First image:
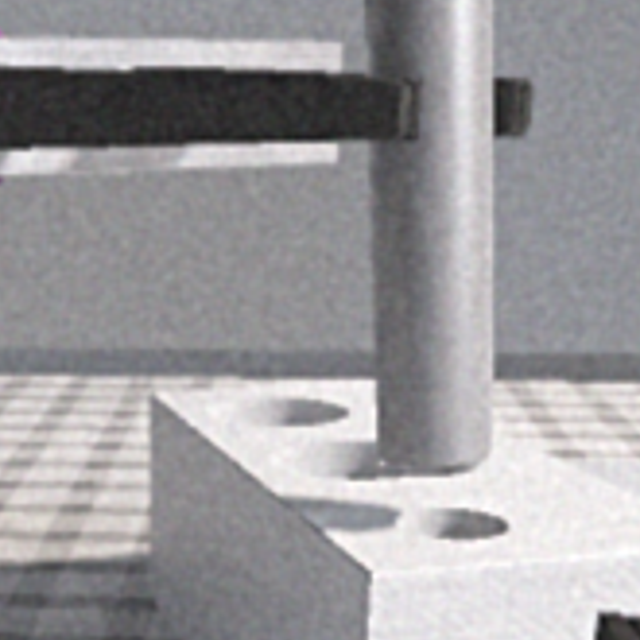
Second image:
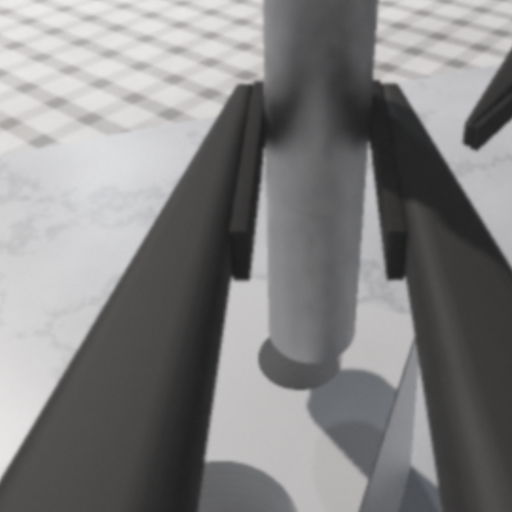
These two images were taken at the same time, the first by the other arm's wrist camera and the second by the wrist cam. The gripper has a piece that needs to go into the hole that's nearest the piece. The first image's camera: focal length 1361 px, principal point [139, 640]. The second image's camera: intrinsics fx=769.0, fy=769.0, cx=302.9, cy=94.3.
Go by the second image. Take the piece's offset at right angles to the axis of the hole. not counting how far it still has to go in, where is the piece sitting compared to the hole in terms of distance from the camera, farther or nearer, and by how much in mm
nearer, 2 mm
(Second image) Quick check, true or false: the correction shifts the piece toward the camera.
False
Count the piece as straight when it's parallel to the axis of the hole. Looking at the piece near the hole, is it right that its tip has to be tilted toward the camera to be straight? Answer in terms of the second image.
Yes
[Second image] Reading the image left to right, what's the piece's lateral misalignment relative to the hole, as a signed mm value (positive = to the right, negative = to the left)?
+2 mm
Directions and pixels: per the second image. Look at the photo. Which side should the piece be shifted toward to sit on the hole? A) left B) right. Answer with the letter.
A
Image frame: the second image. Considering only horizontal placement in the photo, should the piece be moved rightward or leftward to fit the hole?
It should be moved leftward.
